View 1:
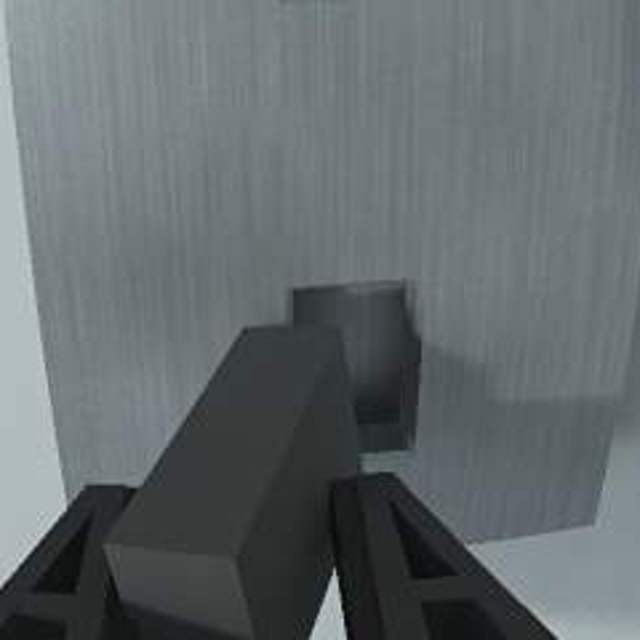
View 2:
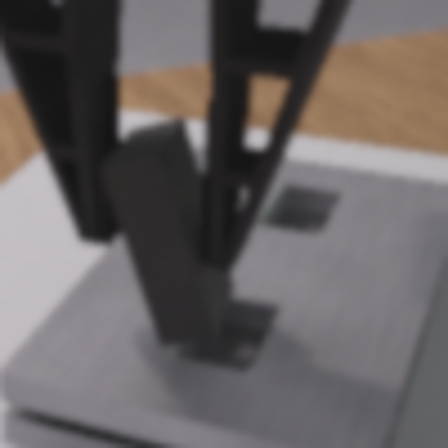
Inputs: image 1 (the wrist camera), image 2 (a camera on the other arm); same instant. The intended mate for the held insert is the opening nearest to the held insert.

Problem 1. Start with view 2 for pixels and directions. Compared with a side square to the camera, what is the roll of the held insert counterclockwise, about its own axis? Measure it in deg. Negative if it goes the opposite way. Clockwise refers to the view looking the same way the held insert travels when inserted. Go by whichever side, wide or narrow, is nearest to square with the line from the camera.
-18.6
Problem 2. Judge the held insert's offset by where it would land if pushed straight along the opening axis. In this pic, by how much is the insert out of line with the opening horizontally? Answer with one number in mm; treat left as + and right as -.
+6 mm
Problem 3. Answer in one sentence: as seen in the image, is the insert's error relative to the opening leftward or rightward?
Its error is leftward.
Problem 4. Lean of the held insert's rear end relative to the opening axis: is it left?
yes
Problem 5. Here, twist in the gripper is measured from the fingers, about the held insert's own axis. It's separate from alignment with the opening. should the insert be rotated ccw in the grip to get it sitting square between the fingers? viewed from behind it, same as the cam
no
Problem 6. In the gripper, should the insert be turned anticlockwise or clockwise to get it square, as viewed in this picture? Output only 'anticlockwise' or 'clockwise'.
clockwise
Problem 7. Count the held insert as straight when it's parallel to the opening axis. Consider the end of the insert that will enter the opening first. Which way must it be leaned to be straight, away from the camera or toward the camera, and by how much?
Away from the camera, 6.5°
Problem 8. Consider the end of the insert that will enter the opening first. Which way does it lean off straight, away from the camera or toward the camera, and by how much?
Toward the camera, 6.5°
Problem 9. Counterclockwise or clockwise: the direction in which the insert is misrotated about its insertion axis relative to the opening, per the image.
counterclockwise
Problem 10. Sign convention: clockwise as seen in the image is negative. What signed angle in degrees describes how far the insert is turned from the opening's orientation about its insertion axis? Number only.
8.7
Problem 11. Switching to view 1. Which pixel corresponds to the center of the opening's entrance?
(354, 378)
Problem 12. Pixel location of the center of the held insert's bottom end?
(305, 407)
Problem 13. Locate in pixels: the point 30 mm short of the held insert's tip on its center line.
(209, 608)
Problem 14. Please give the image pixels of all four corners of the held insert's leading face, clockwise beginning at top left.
(243, 327), (341, 325), (365, 480), (273, 478)
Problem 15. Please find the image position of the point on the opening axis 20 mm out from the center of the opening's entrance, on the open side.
(383, 501)
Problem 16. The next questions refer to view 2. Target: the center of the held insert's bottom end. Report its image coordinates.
(198, 315)
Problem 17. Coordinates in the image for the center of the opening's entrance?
(229, 328)
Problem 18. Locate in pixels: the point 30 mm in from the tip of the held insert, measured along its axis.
(150, 161)
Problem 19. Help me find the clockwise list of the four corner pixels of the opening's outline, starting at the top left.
(215, 292), (280, 305), (245, 370), (174, 354)
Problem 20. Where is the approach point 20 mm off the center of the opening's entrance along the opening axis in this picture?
(235, 230)
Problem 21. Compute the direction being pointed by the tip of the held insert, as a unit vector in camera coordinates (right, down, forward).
[0.31, 0.87, 0.38]
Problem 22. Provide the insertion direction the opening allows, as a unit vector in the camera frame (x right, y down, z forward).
[0.02, 0.84, 0.54]
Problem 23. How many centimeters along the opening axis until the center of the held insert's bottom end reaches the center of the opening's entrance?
0.2 cm
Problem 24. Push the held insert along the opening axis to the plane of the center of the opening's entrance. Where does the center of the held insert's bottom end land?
(198, 327)
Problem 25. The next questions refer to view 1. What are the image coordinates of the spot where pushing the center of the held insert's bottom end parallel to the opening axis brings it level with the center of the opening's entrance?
(303, 394)
